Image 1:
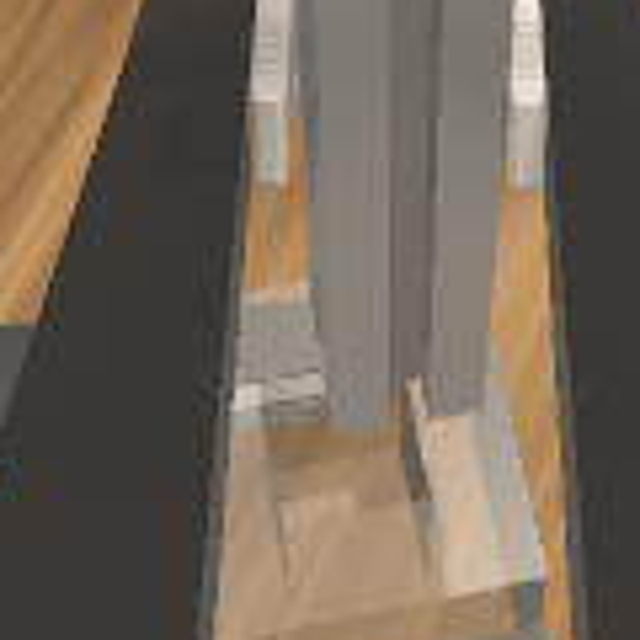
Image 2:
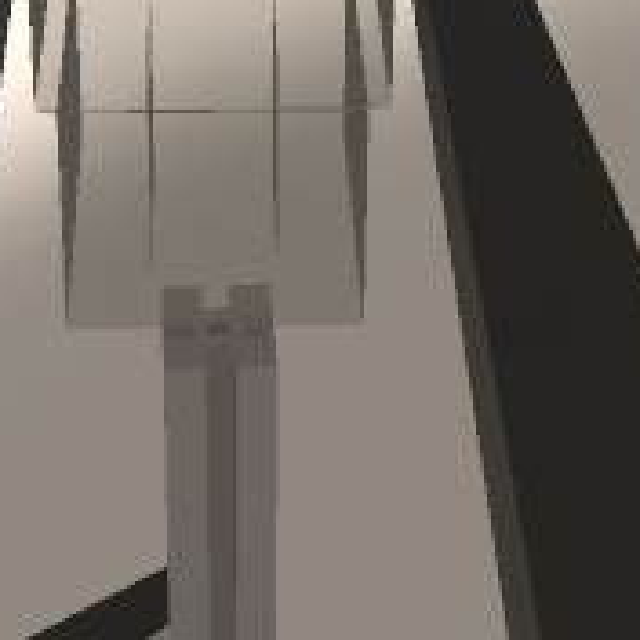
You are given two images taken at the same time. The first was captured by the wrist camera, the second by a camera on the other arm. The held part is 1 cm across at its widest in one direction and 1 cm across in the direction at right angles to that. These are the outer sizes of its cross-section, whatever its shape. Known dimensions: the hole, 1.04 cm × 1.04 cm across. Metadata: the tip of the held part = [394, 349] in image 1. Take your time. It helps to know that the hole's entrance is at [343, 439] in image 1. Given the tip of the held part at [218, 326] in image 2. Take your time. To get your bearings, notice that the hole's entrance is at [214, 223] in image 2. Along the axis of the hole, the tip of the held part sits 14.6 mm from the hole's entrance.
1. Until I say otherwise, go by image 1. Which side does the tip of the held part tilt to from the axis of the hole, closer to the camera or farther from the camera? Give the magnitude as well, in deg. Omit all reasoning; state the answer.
0.0°
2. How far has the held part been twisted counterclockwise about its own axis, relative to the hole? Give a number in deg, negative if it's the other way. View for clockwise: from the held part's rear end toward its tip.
-2.1
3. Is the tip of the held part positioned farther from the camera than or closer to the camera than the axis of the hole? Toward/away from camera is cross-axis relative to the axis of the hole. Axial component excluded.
Farther
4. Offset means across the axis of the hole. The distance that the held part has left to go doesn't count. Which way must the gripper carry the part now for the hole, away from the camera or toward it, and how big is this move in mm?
Toward the camera, 1.0 mm.
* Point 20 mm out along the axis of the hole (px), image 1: [339, 335]
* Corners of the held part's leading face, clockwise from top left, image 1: [308, 289], [455, 265], [483, 412], [332, 437]
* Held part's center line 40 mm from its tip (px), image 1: [397, 89]
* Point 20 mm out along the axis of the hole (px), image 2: [216, 404]
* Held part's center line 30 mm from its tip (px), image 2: [220, 572]
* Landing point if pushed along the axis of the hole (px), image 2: [216, 194]
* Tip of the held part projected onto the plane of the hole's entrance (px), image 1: [394, 425]
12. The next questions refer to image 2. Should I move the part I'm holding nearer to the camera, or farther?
I should move it nearer.
